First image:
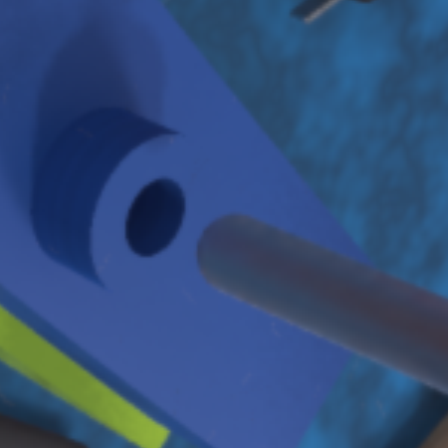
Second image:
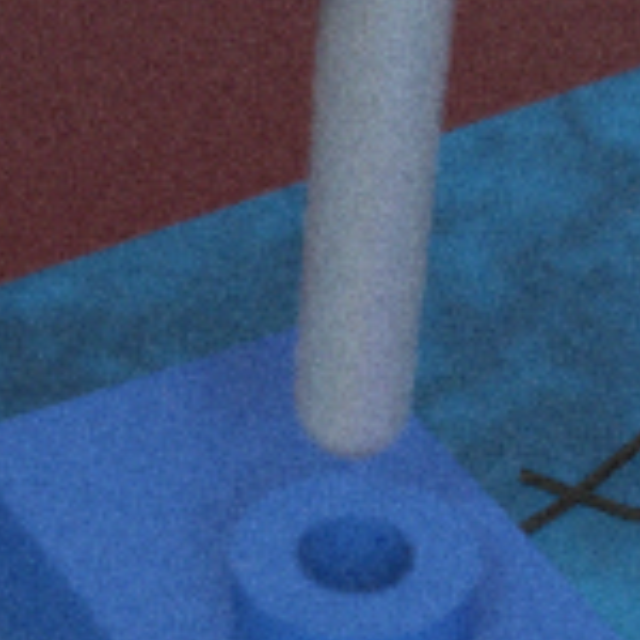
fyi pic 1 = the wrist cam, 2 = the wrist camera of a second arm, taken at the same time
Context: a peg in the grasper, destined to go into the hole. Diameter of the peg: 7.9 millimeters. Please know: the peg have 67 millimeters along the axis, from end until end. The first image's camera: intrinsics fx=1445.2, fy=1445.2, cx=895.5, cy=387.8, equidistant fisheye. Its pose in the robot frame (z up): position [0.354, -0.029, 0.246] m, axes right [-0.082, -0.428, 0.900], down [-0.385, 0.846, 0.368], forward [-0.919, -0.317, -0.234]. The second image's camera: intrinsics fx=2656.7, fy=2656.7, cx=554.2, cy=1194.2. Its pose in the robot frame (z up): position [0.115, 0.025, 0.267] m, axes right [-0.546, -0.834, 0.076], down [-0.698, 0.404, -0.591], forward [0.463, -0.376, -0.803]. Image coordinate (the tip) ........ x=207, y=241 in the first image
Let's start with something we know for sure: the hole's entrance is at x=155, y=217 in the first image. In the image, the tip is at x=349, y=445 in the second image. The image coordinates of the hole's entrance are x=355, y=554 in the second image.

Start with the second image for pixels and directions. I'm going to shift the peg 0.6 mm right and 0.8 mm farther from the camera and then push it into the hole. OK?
Not yet. That move goes the wrong way. Tilt the peg's rear end 3° left, pivoting on its tip. Move the peg 0.6 mm right and 0.8 mm closer to the camera. Then guide it straight in.
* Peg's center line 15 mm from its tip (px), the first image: x=320, y=290
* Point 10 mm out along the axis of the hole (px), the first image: x=219, y=248
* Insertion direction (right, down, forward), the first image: [-0.90, -0.37, 0.23]
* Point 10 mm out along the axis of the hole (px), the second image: x=357, y=440
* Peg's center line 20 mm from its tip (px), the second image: x=370, y=191
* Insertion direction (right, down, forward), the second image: [-0.08, 0.59, 0.80]
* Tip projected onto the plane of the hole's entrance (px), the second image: x=347, y=546
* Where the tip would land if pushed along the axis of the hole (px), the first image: x=150, y=213
